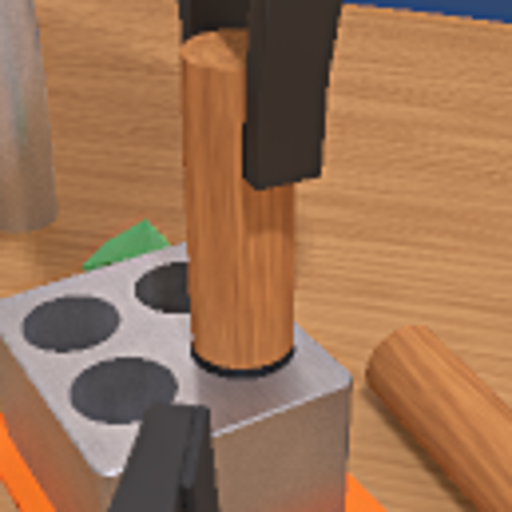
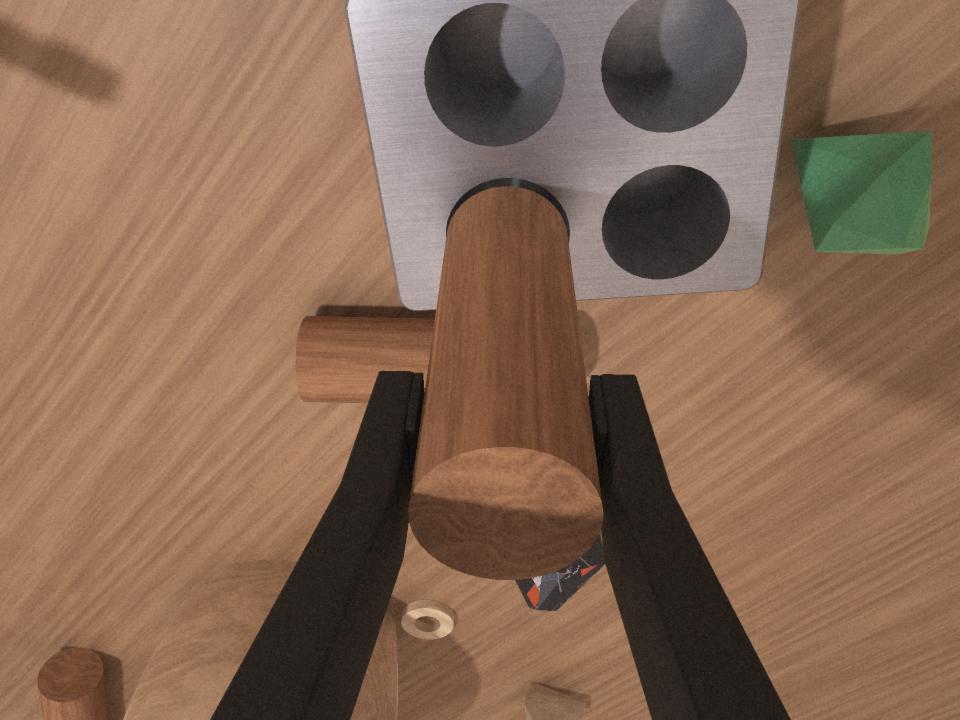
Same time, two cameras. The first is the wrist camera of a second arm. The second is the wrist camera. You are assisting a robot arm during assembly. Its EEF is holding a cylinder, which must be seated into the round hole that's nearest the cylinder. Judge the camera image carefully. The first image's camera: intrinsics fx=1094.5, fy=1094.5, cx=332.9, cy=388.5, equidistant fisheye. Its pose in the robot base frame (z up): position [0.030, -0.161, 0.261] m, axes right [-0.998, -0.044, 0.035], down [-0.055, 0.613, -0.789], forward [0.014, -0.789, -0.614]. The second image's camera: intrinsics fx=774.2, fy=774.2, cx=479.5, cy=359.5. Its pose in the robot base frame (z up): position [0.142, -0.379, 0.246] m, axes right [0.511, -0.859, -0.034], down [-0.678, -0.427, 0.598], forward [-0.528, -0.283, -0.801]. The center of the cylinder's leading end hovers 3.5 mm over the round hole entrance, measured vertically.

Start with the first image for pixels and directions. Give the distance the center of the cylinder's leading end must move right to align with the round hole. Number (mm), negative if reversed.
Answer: -0.2
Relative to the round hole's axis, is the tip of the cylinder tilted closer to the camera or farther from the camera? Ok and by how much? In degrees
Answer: 0°
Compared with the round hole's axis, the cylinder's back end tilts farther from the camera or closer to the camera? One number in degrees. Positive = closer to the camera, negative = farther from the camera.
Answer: 0
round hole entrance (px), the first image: (242, 347)
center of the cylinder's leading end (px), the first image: (242, 338)
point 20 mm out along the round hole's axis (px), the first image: (241, 291)
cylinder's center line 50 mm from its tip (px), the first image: (240, 189)
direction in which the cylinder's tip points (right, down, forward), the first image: [-0.03, 0.79, 0.61]
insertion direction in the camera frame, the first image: [-0.03, 0.79, 0.61]
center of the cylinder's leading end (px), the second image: (506, 243)
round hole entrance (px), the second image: (507, 236)
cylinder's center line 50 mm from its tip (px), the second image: (506, 361)
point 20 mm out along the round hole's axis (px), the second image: (507, 276)
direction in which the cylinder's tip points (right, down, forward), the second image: [0.03, -0.60, 0.80]
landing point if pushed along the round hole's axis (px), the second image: (506, 236)
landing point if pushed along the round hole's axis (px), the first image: (243, 347)
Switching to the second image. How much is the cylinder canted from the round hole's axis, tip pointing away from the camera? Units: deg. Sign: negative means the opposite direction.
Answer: 0
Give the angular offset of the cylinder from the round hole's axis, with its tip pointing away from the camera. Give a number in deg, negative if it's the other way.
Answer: 0
